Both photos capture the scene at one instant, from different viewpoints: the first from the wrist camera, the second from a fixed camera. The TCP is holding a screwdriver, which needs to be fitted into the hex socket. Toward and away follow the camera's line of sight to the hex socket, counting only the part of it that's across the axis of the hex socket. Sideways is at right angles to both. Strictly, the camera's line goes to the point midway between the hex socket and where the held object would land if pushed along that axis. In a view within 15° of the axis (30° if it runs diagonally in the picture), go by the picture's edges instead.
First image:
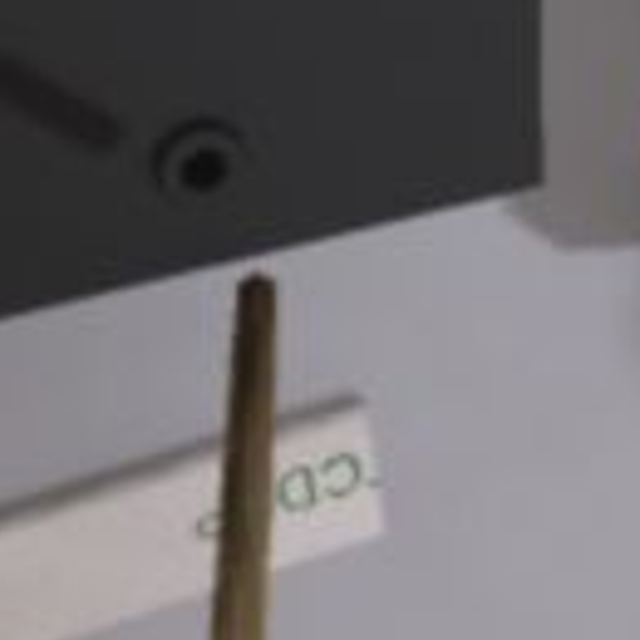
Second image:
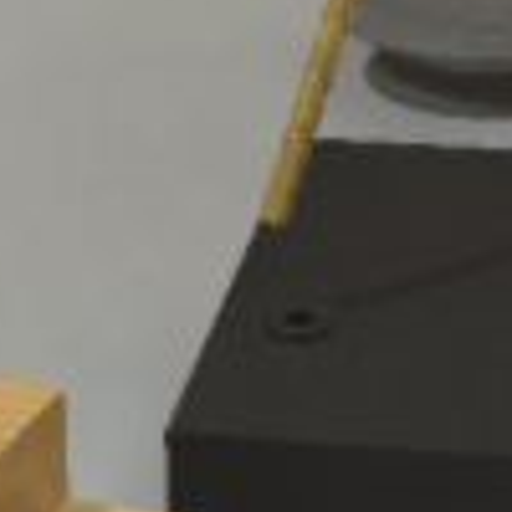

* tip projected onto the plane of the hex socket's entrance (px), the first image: (207, 201)
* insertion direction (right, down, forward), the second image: [0.03, 0.95, 0.31]

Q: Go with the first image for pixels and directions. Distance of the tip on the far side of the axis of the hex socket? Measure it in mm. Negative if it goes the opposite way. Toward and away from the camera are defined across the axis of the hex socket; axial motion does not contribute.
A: 2.8
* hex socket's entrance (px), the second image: (298, 319)
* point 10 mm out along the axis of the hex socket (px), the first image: (246, 244)
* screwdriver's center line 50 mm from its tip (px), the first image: (240, 595)
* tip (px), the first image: (257, 291)
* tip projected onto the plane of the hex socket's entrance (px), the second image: (273, 317)
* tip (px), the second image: (271, 221)

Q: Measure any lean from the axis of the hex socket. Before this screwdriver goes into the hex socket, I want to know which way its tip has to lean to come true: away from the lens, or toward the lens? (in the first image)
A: Toward the lens

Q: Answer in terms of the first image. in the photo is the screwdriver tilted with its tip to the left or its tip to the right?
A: right

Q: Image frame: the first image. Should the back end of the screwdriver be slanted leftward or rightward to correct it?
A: It should be slanted rightward.
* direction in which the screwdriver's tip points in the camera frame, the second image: [-0.31, 0.95, 0.06]

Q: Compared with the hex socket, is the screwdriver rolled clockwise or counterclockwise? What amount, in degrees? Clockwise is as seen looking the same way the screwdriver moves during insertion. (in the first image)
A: Unclear from this view: probably between 26.0 degrees clockwise and 7.0 degrees counterclockwise. I'd look again from closer, or from another side.
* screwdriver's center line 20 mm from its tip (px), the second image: (325, 54)
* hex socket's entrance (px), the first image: (204, 170)

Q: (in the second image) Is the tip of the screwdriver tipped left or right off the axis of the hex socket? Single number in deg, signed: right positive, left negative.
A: -19.0

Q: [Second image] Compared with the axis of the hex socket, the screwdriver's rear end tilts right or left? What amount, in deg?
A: right, 19.0 degrees
